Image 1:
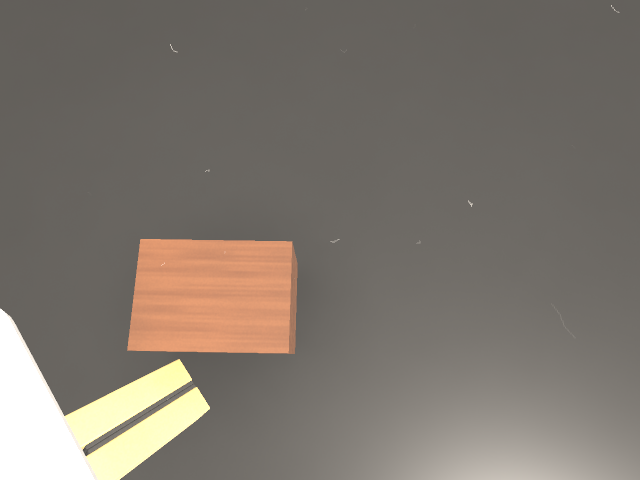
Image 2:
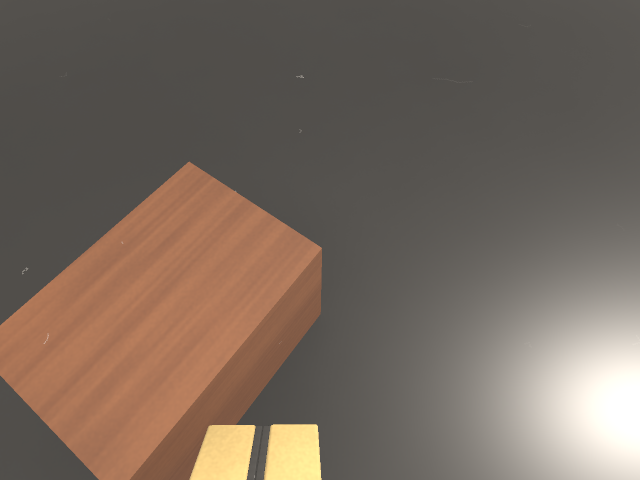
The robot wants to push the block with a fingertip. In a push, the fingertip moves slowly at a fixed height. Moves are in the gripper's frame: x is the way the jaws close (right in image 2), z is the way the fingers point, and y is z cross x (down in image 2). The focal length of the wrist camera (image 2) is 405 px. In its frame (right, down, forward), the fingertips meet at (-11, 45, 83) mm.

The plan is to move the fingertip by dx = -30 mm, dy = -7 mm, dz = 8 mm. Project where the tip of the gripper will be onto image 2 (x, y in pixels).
(129, 402)

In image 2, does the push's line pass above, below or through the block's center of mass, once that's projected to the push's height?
Below it

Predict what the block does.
It slides, and turns clockwise by about 40° (seen from above).
